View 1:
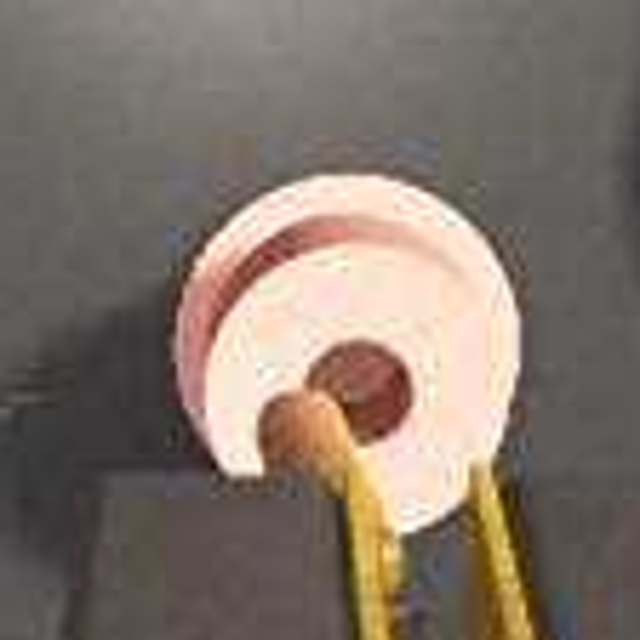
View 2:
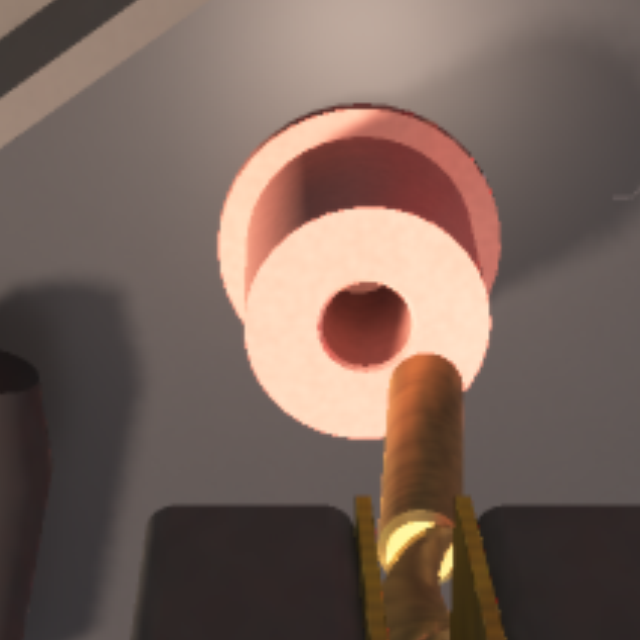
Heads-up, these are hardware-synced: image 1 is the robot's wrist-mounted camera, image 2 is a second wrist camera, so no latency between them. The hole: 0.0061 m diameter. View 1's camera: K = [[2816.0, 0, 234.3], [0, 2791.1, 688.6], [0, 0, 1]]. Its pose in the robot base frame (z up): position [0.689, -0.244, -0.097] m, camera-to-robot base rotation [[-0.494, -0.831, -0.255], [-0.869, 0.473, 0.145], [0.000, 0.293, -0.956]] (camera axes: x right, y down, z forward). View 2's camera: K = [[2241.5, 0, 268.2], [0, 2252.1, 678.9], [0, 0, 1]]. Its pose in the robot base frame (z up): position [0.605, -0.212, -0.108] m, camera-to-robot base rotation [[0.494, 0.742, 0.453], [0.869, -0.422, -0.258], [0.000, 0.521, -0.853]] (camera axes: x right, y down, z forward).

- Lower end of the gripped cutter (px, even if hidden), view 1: (298, 429)
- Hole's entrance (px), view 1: (356, 395)
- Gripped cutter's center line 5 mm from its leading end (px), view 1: (307, 453)
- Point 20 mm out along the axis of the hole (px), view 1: (373, 474)
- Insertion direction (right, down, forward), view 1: [0.00, -0.29, 0.96]
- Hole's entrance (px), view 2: (367, 326)
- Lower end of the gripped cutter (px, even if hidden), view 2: (425, 385)
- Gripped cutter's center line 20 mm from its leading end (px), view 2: (421, 516)
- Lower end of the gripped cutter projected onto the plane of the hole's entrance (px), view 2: (417, 327)
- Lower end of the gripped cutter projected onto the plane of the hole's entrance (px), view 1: (294, 394)

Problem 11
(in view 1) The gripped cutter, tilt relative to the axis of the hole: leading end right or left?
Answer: Left
